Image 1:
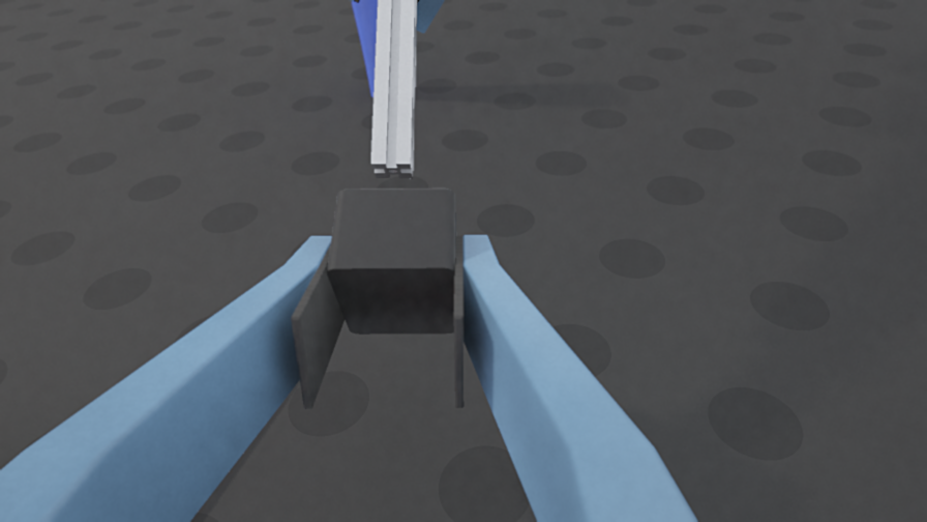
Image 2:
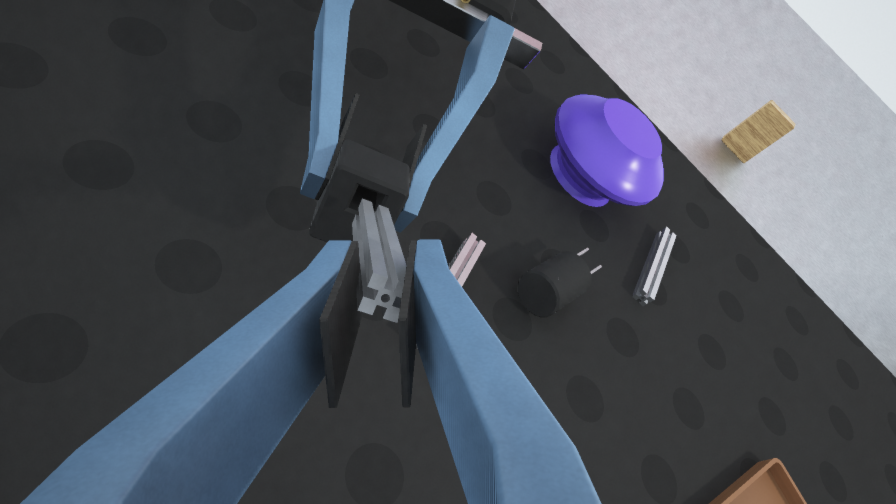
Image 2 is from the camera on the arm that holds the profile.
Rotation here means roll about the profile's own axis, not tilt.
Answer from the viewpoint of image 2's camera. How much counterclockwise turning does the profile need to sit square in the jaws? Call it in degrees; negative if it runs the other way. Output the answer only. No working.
24

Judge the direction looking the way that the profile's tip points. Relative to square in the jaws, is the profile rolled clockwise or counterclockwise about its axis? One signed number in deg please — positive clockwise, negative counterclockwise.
24

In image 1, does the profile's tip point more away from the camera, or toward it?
toward

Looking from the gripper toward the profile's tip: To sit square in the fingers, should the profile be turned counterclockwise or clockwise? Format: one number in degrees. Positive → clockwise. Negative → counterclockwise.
-24

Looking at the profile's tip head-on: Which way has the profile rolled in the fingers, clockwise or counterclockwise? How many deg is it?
counterclockwise, 24 deg
